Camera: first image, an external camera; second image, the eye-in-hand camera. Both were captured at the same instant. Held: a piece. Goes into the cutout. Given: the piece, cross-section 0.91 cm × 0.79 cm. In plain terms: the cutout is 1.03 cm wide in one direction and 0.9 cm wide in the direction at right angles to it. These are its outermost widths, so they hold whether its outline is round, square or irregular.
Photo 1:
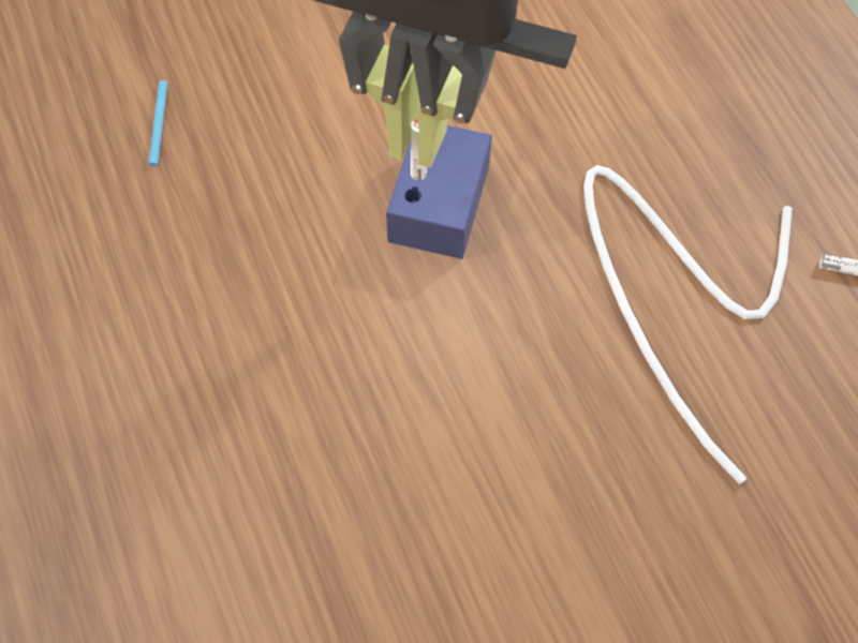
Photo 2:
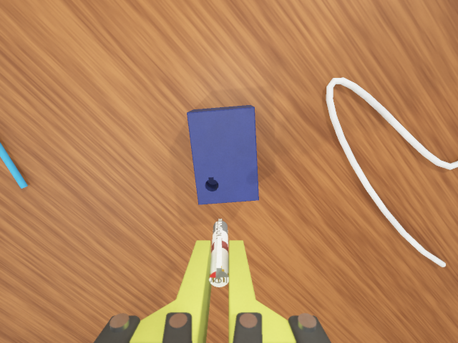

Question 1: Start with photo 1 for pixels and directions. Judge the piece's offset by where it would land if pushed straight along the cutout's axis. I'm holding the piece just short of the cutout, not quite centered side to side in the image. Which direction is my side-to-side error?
Rightward.
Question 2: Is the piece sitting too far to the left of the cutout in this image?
No
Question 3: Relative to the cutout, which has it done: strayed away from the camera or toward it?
toward
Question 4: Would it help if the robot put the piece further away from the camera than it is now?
Yes
